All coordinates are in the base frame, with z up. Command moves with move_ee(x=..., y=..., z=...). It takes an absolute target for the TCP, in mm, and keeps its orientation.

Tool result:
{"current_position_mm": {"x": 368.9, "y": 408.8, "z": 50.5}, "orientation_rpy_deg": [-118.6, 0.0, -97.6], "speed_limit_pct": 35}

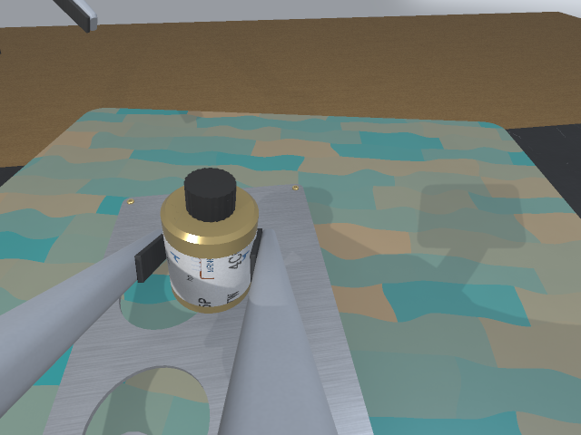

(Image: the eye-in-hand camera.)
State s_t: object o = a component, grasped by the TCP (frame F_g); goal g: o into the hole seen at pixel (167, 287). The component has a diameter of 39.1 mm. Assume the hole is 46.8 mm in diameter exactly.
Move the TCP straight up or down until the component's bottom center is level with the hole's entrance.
move_ee(x=368.9, y=408.8, z=44.9)
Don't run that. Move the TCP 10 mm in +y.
move_ee(x=368.9, y=418.8, z=50.5)
